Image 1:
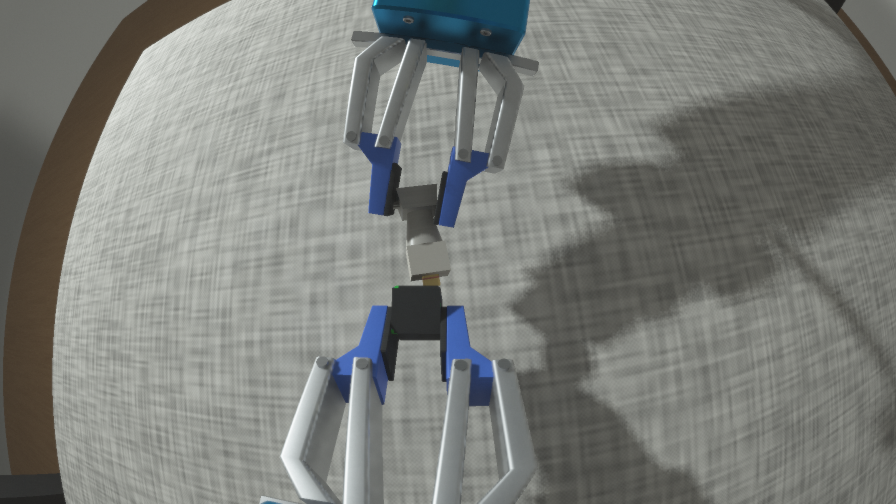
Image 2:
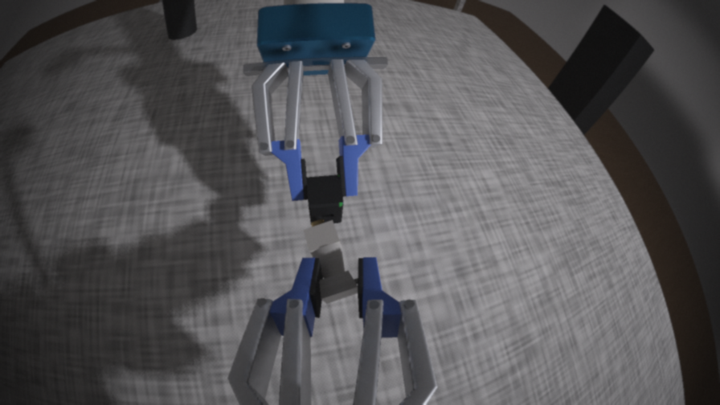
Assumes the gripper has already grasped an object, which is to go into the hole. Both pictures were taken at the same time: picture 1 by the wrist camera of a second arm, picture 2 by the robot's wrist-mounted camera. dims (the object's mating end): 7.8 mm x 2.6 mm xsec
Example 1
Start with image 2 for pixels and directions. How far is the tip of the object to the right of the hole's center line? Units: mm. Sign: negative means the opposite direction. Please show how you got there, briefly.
Tip at (317,221), hole at (326,216)
Gap along the axis ≈ 2.8 mm
Pushed straight in, it lands at (316,217)
Its miss has a component of 9.9 px to the left
Scale that way ≈ 1.68 px/mm
Offset = 9.9 / 1.68 = 5.9 mm
Answer: -5.9
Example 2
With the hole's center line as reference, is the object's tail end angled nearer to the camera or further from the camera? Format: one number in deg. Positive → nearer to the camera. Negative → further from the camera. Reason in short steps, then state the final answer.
If it were straight, the object would be seen about 65° from end-on
It's seen about 63° from end-on
Its tail end leans 65 - 63 = 2° nearer to the camera, so its tip points further from the camera
Answer: 2
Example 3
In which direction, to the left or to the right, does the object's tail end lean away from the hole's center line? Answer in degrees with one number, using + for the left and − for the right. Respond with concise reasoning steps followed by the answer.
Tip at (317,221)
30 mm back along its center line: (332,268)
If it were straight, that would be at (322,270)
The difference has a component of 10.0 px to the right
At about 1.83 px/mm, that's 10.0 / 1.83 = 5.5 mm
Its tail end leans asin(5.5 / 30) = 11° that way, so its tip points to the left
Answer: -11
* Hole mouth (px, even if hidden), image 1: (418,292)
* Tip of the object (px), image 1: (432,286)
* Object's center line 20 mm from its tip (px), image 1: (424,244)
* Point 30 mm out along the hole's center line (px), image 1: (420,230)
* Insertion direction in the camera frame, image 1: [0.01, 0.94, -0.34]
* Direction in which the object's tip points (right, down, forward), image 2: [-0.33, -0.82, 0.47]
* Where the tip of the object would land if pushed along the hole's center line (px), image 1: (432,292)
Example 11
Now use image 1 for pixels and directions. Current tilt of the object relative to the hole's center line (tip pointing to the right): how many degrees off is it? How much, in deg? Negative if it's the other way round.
11
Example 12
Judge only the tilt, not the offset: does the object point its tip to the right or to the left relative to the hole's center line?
Right
